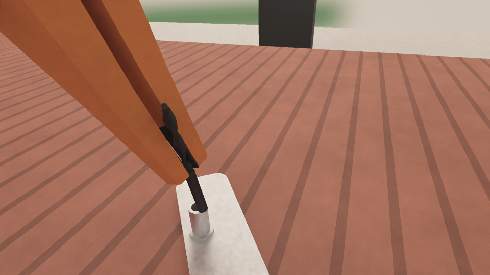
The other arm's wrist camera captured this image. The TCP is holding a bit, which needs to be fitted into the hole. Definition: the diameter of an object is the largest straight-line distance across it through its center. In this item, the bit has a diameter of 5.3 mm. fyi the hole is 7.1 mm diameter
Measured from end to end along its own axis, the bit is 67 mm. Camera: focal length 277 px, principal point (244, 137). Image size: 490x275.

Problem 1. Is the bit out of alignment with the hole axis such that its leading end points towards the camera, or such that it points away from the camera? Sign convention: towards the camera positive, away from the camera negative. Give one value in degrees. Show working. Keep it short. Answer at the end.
Leading end at (203, 209)
50 mm back along its center line: (176, 138)
If it were straight, that would be at (190, 127)
The difference has a component of 7.0 px towards the camera
At about 1.11 px/mm, that's 7.0 / 1.11 = 6.3 mm
Its tail end leans asin(6.3 / 50) = 7° that way, so its leading end points away from the camera
Final answer: -7
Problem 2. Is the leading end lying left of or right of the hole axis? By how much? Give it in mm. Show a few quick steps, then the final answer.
Leading end at (203, 209), hole at (197, 206)
Gap along the axis ≈ 0.5 mm
Pushed straight in, it lands at (203, 209)
Its miss has a component of 5.2 px right
Scale that way ≈ 1.88 px/mm
Offset = 5.2 / 1.88 = 2.8 mm
Final answer: 2.8 mm right
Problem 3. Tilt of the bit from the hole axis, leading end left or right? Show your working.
Leading end at (203, 209)
50 mm back along its center line: (176, 138)
If it were straight, that would be at (190, 127)
The difference has a component of 15.7 px left
At about 2.36 px/mm, that's 15.7 / 2.36 = 6.7 mm
Its tail end leans asin(6.7 / 50) = 8° that way, so its leading end points right
Final answer: right
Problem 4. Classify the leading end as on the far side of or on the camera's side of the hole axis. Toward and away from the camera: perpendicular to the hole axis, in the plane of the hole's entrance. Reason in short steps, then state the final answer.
Leading end at (203, 209), hole at (197, 206)
Gap along the axis ≈ 0.5 mm
Pushed straight in, it lands at (203, 209)
Its miss has a component of 4.4 px towards the camera
Scale that way ≈ 1.31 px/mm
Offset = 4.4 / 1.31 = 3.4 mm
Final answer: camera's side
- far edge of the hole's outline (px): (196, 202)
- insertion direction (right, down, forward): [0.03, 0.86, 0.51]
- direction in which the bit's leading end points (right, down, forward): [0.13, 0.76, 0.64]
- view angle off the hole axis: 46°
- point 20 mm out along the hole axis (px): (192, 178)
